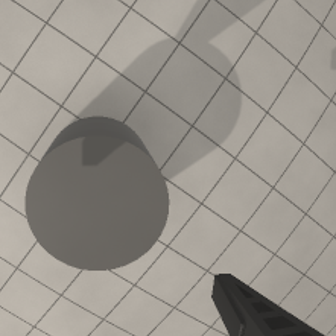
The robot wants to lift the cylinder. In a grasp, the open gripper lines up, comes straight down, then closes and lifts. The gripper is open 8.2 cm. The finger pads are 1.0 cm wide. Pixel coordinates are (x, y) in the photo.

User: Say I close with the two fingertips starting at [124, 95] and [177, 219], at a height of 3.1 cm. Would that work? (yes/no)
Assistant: no
